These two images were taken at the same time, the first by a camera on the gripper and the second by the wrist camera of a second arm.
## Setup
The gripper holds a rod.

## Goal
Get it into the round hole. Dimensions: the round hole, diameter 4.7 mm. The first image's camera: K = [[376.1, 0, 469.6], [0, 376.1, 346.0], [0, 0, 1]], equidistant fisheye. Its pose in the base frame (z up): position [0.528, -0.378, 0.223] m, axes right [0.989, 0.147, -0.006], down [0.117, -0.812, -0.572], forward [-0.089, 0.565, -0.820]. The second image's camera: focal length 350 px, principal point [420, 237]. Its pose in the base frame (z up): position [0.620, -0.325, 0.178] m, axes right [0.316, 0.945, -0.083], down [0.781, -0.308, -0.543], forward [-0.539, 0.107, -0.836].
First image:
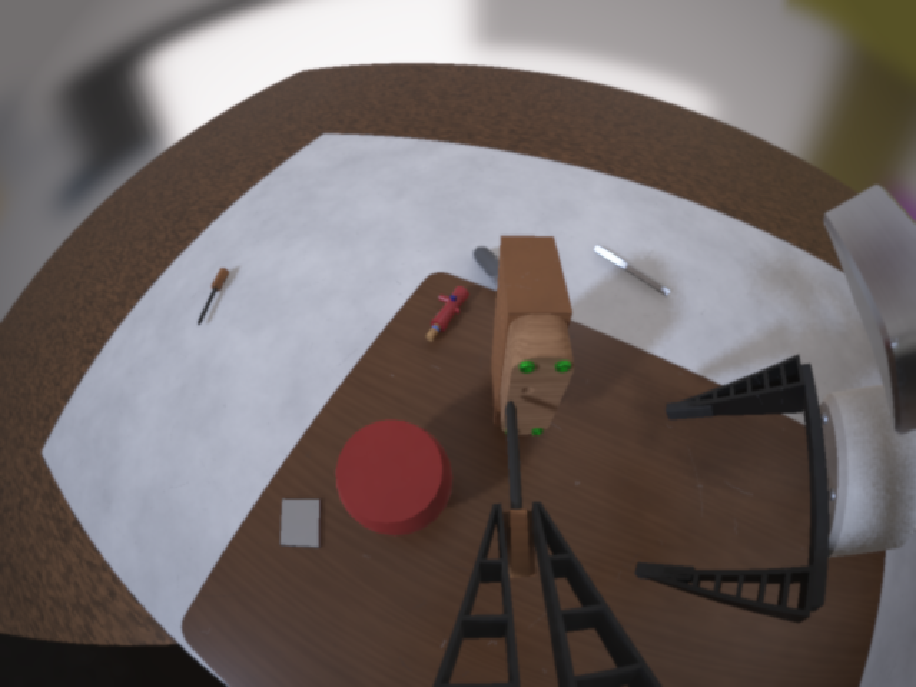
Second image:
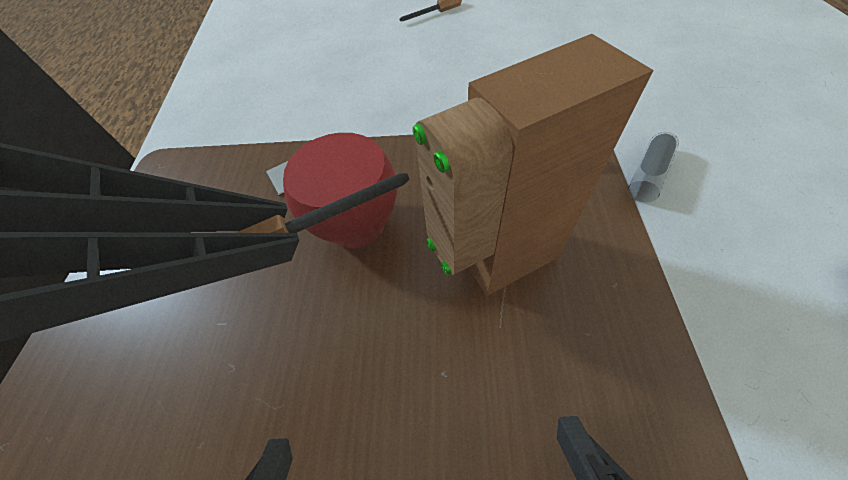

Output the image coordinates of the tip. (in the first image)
[510, 402]

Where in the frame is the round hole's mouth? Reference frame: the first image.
[528, 390]

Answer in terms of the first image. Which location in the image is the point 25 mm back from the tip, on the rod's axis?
[513, 460]

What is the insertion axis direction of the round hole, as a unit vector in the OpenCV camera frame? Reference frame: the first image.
[-0.01, -0.82, 0.57]

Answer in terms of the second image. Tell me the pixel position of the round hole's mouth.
[430, 183]

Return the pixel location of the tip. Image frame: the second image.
[407, 176]

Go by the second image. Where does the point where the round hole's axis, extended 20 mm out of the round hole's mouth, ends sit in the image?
[377, 206]

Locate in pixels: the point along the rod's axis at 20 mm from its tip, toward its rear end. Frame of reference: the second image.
[356, 199]

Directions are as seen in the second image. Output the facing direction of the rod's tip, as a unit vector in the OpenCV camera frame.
[0.88, -0.43, 0.19]

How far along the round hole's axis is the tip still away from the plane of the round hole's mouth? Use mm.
5 mm

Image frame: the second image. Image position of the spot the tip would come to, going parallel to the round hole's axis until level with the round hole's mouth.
[420, 171]

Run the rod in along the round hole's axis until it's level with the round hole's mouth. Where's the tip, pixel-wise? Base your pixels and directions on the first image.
[509, 391]

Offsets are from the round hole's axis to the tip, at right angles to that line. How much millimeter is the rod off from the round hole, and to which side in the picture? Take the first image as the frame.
8 mm to the left

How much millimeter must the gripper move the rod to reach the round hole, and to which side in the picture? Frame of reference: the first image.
8 mm to the right

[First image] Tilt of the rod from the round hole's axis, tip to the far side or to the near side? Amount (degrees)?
0°

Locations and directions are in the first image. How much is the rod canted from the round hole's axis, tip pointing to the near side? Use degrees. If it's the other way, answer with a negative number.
0
